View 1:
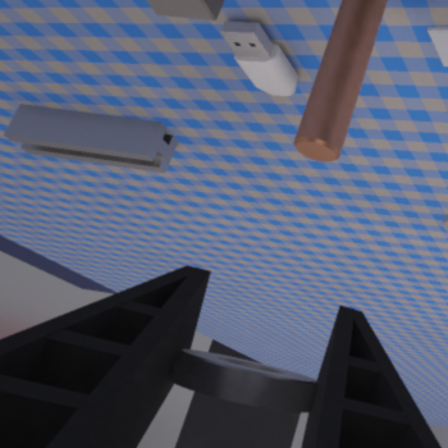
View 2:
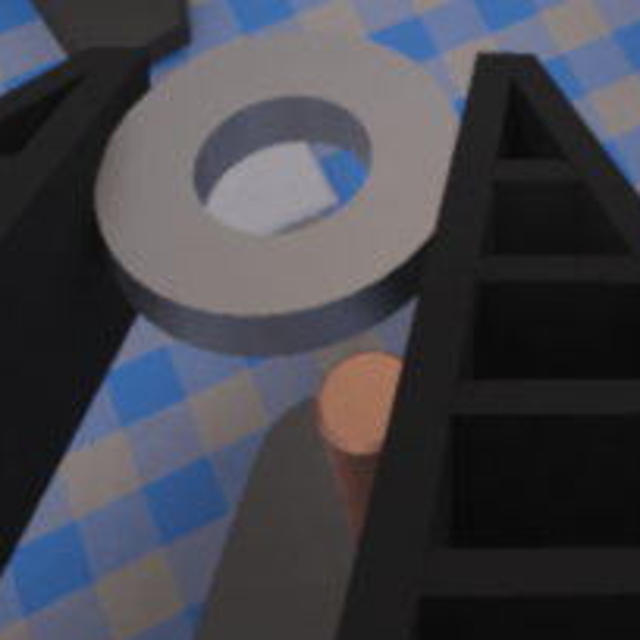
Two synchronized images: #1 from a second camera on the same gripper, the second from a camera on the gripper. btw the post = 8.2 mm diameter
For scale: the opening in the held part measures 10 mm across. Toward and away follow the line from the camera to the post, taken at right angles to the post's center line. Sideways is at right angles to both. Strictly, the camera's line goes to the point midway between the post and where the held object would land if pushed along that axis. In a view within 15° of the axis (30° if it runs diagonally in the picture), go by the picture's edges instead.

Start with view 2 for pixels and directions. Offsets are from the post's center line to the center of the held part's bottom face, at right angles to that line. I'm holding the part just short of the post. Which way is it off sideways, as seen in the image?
Left.

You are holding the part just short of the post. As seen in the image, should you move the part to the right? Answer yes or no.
Yes

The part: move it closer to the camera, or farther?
Farther

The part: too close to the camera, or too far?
Too close

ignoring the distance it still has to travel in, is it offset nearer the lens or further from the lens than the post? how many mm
nearer the lens, 2 mm

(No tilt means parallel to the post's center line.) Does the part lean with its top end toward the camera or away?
away

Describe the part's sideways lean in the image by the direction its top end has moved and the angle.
Right, 3°

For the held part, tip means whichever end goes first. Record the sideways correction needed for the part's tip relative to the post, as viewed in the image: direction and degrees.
Right, 3°
